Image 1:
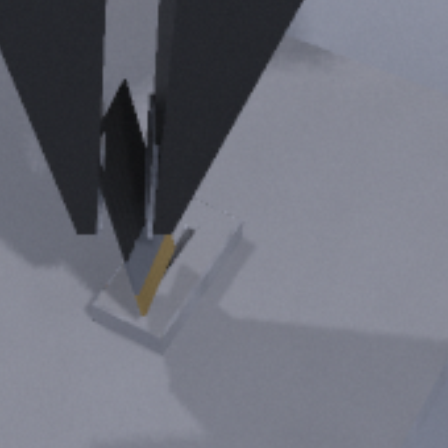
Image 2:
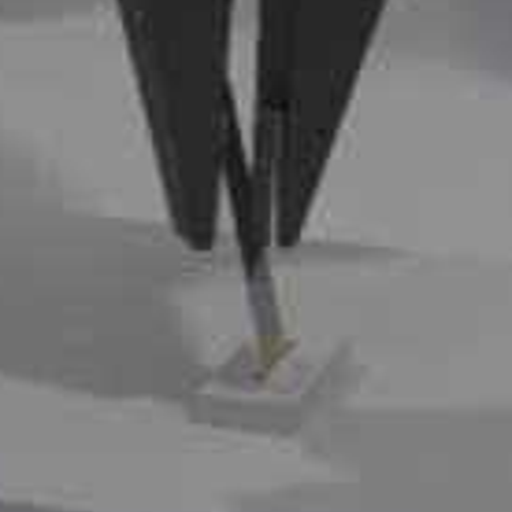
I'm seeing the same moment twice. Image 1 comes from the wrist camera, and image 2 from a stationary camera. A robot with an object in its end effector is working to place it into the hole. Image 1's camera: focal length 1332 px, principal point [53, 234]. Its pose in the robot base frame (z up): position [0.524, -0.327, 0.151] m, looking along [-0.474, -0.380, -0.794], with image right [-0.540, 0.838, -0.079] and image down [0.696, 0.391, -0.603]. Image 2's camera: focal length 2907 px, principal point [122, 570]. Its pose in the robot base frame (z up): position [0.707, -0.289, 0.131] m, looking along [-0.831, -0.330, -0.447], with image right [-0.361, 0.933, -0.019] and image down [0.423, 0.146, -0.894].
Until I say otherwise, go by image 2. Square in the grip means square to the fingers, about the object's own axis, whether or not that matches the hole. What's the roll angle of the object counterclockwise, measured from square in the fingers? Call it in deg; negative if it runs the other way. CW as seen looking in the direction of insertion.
-23
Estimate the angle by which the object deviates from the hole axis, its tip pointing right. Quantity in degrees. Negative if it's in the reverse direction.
11
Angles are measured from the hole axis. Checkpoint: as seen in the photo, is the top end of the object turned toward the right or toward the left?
left
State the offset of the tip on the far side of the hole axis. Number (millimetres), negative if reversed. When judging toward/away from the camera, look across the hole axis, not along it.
-5
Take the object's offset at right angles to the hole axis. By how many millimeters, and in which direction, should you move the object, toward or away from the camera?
5 mm away from the camera
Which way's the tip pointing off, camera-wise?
Toward the camera.
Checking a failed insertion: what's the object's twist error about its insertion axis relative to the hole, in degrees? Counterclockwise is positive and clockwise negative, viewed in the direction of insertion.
11°
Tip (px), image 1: [158, 281]
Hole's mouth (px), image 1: [168, 259]
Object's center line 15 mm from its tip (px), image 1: [133, 197]
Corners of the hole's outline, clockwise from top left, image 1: [188, 225], [195, 229], [148, 295], [141, 291]
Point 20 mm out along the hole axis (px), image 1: [166, 157]
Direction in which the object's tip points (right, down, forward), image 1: [0.25, 0.66, 0.70]
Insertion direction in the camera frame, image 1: [0.08, 0.60, 0.79]
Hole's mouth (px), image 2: [276, 358]
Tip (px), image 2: [274, 355]
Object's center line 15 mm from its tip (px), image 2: [245, 218]
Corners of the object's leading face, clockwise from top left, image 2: [279, 337], [283, 336], [269, 374], [264, 375]
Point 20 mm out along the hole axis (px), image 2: [276, 177]
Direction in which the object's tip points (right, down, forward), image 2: [0.21, 0.90, 0.38]
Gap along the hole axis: 2 mm
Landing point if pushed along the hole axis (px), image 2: [274, 377]
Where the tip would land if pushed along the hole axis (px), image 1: [159, 292]
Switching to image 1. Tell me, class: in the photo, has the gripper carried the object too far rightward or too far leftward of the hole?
It has carried it too far leftward.
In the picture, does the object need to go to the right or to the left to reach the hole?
It needs to go to the right.
